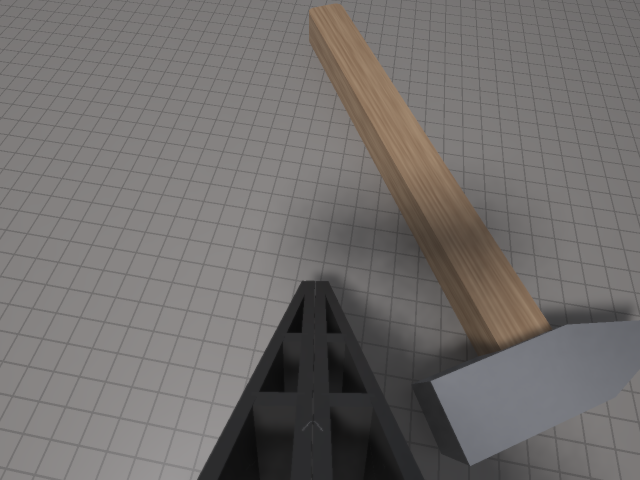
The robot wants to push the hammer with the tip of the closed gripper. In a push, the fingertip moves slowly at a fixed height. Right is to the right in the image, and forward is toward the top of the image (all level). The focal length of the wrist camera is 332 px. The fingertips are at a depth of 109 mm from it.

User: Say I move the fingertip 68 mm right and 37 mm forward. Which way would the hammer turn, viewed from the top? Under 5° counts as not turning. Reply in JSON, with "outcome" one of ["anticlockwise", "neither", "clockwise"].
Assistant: {"outcome": "clockwise"}
